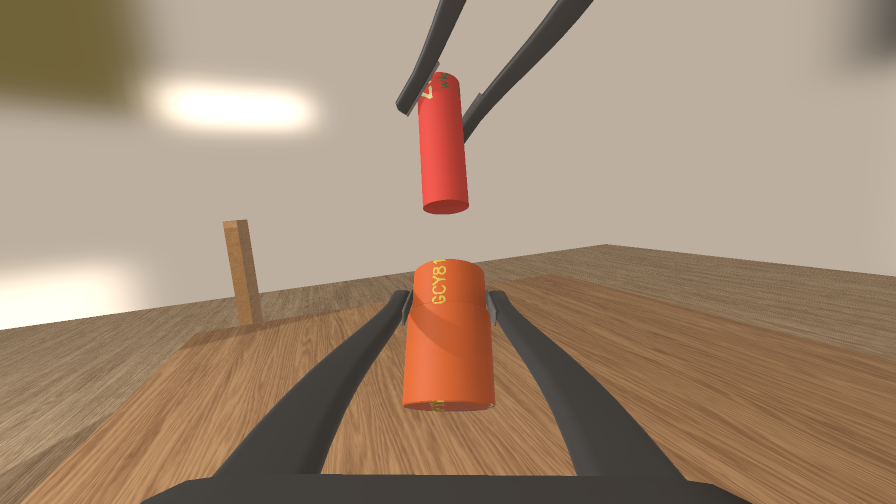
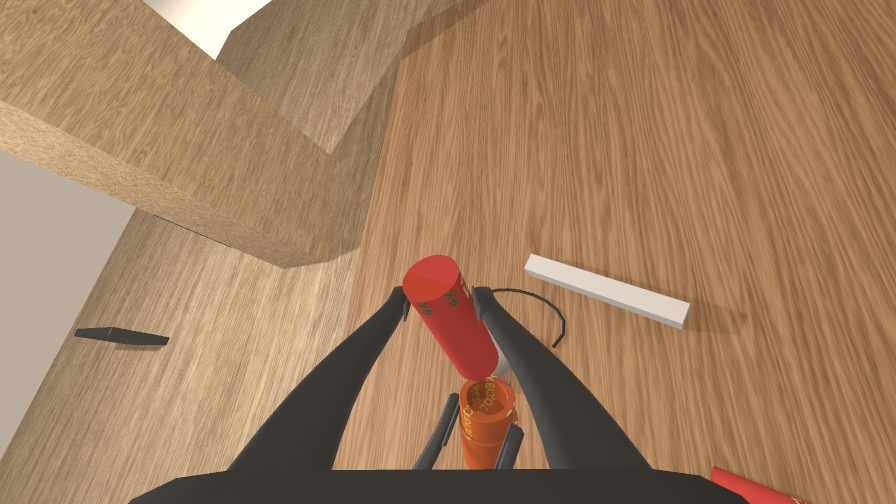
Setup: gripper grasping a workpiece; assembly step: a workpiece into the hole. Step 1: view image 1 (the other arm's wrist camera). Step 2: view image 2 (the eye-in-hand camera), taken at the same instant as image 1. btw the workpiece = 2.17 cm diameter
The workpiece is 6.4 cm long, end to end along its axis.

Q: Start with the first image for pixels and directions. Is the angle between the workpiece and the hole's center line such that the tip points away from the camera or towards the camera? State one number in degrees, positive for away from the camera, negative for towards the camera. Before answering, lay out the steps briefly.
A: Tip at [446, 207]
50 mm back along its center line: [439, 112]
If it were straight, that would be at [446, 133]
The difference has a component of 24.9 px towards the camera
At about 1.57 px/mm, that's 24.9 / 1.57 = 15.9 mm
Its tail end leans asin(15.9 / 50) = 19° that way, so its tip points away from the camera
So: +19
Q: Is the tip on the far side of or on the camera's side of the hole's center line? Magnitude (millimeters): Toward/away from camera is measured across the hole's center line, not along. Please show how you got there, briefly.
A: The first image: tip at [446, 207], hole at [449, 275]
The second image: tip at [476, 359], hole at [486, 396]
Let g be the gap along the axis, d the offset away from the first image's camera, and s the offset to the right in the first image
s ≈ -1.7 mm
In the first image it looks 31.8 mm out along the axis: 0.9 g - 0.44 d = 31.8
In the second image it looks 16.7 mm out along the axis: 0.59 g + 0.69 d - 0.42 s = 16.7
Solving: g = 32.9 mm, d = -5.0 mm
So: camera's side, 5.0 mm
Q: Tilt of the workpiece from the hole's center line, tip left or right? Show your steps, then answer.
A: Tip at [446, 207]
50 mm back along its center line: [439, 112]
If it were straight, that would be at [446, 133]
The difference has a component of 6.7 px left
At about 1.92 px/mm, that's 6.7 / 1.92 = 3.5 mm
Its tail end leans asin(3.5 / 50) = 4° that way, so its tip points right
So: right
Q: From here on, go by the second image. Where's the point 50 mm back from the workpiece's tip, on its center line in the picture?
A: [442, 299]
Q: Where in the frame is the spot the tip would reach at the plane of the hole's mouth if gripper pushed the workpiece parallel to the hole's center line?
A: [479, 401]
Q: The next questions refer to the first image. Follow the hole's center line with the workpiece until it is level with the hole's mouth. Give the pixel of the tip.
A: [445, 270]
